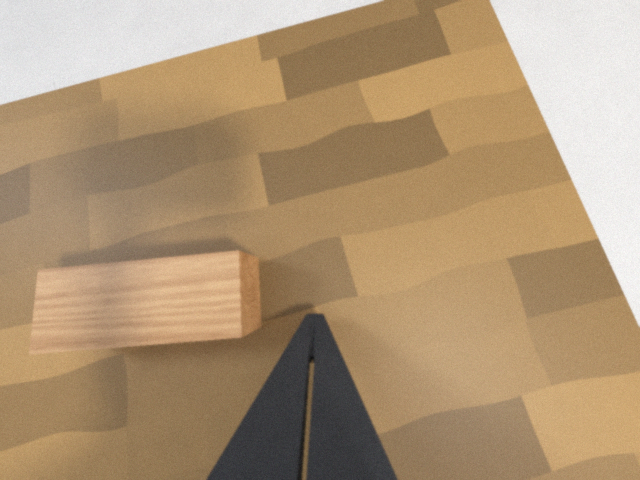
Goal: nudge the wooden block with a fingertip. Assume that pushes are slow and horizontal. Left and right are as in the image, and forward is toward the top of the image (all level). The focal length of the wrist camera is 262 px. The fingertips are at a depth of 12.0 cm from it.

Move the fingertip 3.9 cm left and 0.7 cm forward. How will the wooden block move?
It slides along with almost no turn.

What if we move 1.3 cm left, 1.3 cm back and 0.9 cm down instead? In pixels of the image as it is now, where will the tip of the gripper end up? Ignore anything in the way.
(290, 341)

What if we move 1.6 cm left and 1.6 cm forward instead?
(281, 281)
